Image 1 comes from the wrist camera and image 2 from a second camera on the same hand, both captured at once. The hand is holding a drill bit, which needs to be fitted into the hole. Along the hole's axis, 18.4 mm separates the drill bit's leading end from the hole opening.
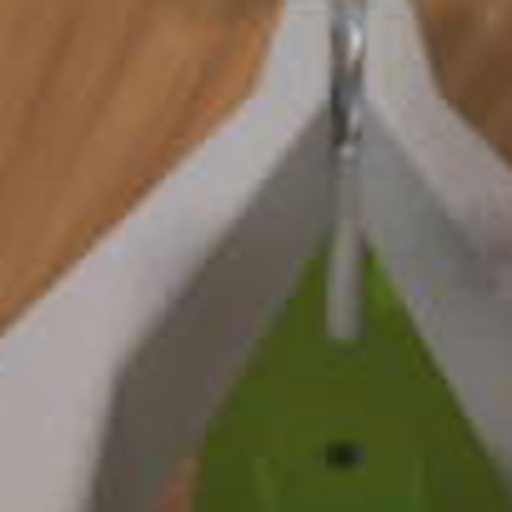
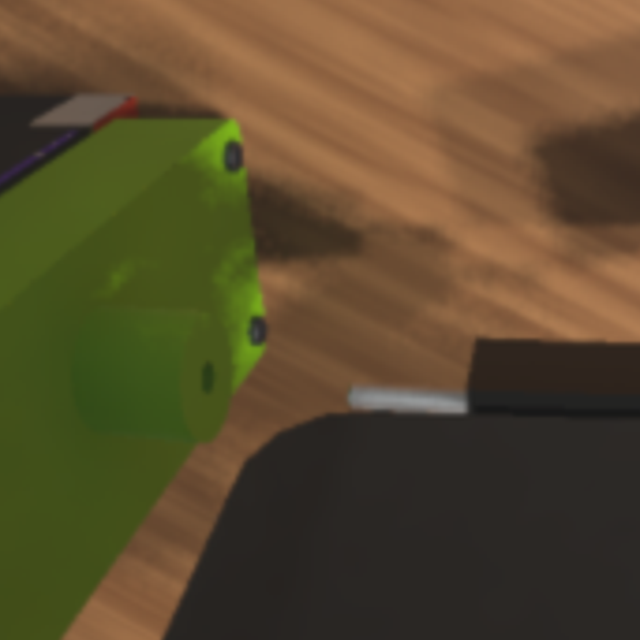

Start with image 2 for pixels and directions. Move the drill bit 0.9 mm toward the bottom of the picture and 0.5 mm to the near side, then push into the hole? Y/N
No. That move goes the wrong way. Tilt the drill bit's rear end 6° to the near side, pivoting on its leading end. Shift the drill bit 0.9 mm toward the top of the picture and 0.5 mm to the near side. Then slide it straight in.
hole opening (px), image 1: (341, 455)
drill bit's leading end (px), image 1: (343, 333)
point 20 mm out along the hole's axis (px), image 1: (331, 322)
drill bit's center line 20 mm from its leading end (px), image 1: (345, 165)
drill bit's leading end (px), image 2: (350, 394)
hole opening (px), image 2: (208, 378)
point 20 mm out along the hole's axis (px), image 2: (362, 388)
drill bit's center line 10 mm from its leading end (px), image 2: (433, 399)
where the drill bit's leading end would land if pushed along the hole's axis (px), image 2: (209, 385)
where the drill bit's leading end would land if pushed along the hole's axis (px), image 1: (351, 455)
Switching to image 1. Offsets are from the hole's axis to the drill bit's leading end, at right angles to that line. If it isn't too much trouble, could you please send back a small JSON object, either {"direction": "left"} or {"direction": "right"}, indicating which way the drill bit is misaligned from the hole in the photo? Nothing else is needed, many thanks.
{"direction": "right"}
